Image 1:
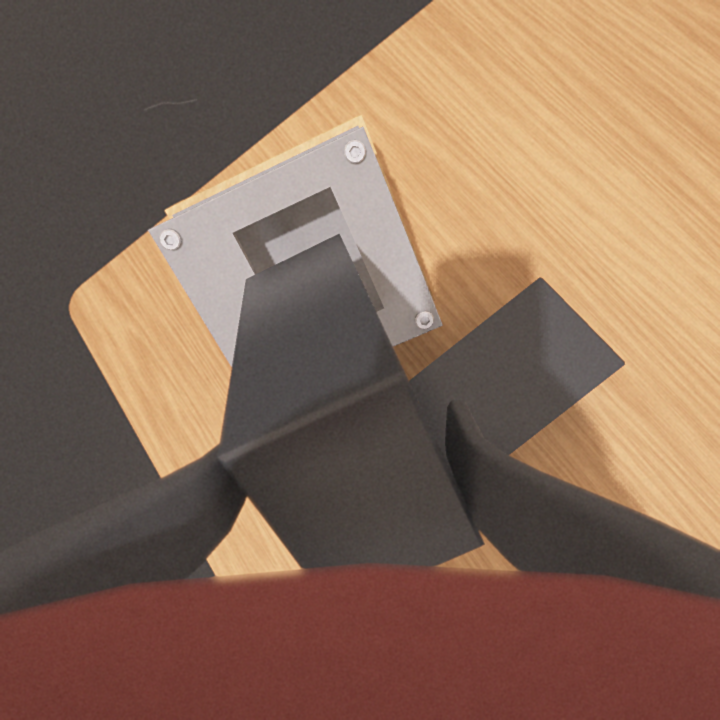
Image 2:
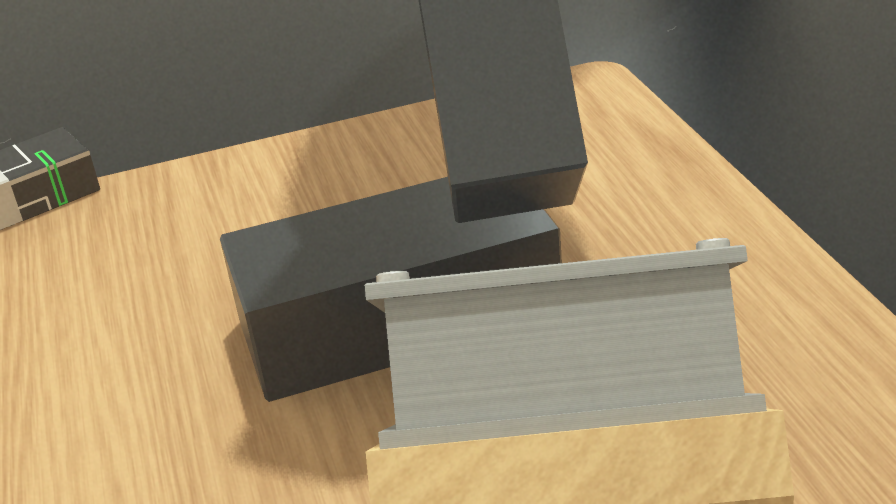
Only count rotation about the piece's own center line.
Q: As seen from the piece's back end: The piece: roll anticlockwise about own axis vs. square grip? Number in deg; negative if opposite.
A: +24
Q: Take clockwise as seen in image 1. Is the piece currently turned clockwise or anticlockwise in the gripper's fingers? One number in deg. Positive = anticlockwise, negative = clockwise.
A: +24
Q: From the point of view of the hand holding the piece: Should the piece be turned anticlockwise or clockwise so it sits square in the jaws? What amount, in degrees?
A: clockwise, 24°
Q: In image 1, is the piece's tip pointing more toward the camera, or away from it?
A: away
